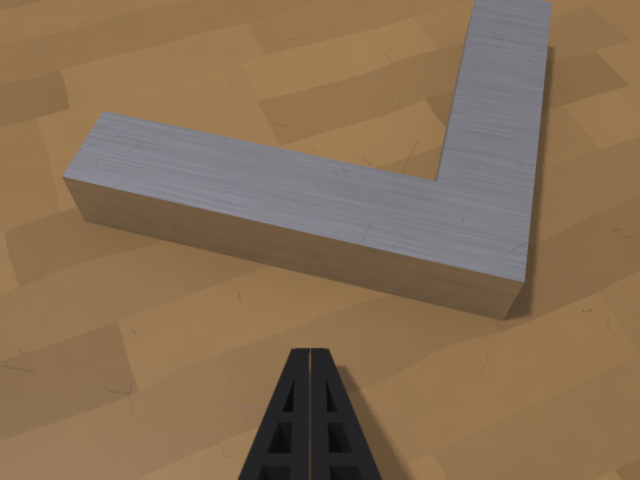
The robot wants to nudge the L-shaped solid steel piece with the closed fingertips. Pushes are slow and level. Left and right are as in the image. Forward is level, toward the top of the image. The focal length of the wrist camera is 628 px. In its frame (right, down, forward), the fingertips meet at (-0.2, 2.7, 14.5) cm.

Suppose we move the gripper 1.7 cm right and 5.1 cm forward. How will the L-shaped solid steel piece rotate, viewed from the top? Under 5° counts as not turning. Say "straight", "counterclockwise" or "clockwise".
straight

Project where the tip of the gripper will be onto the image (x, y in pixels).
(375, 186)

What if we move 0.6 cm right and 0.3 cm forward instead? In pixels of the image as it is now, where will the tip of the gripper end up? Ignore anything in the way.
(337, 347)
